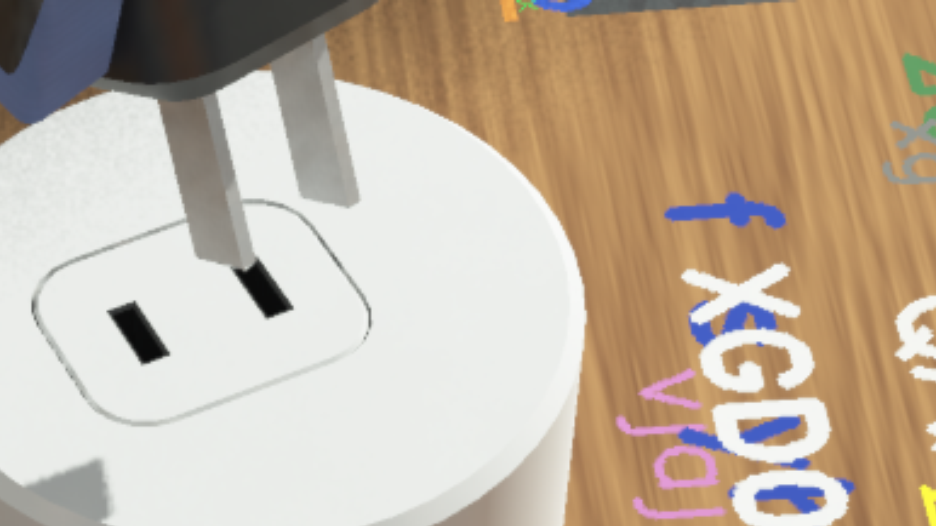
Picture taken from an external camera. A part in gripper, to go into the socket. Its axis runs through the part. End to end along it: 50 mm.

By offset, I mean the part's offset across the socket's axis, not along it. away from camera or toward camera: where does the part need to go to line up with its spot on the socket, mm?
away from camera, 8 mm
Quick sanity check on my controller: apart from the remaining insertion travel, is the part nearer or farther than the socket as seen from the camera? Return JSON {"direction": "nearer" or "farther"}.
{"direction": "nearer"}
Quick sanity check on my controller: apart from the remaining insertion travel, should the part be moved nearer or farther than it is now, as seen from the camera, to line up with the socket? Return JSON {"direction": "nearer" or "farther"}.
{"direction": "farther"}
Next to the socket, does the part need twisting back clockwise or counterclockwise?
clockwise
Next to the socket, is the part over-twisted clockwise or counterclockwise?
counterclockwise
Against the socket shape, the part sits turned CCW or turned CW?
CCW
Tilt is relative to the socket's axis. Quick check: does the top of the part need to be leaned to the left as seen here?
No.
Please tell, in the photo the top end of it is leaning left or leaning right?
left
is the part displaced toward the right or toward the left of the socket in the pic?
toward the right
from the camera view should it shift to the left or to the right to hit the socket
to the left
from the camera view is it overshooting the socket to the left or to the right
to the right
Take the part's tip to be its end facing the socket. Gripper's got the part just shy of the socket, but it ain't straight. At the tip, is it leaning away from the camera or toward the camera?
Toward
